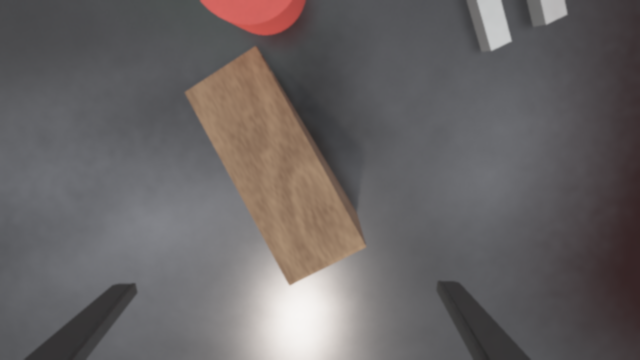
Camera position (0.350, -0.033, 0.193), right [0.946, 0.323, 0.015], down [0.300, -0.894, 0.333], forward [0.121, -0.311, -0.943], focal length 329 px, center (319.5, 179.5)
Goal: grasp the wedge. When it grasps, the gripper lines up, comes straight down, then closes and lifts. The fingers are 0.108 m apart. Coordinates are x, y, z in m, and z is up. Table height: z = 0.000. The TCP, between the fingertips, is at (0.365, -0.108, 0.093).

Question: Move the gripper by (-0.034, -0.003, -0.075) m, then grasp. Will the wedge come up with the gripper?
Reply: No

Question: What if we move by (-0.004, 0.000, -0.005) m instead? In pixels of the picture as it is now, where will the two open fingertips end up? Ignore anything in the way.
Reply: (133, 276) and (422, 274)

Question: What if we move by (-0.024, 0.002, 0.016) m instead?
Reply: (33, 295) and (388, 292)
